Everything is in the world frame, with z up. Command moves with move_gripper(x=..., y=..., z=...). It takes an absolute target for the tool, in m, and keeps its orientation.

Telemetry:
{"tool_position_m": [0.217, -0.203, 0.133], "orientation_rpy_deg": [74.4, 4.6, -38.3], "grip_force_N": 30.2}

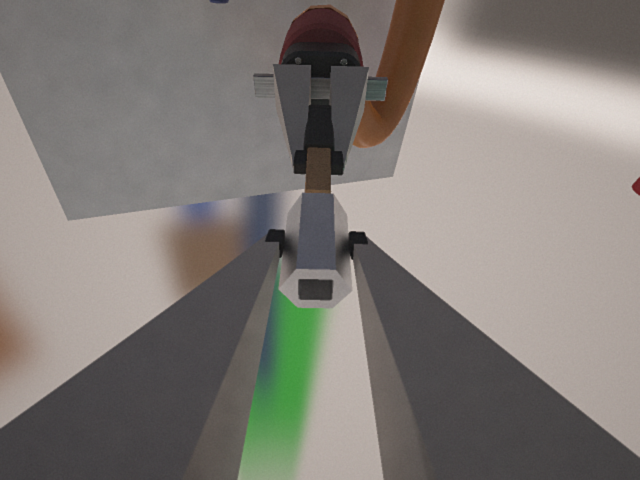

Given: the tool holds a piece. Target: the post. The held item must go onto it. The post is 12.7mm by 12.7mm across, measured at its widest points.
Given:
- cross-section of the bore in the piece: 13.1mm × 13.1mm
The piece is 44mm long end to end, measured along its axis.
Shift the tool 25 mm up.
move_gripper(x=0.217, y=-0.203, z=0.158)
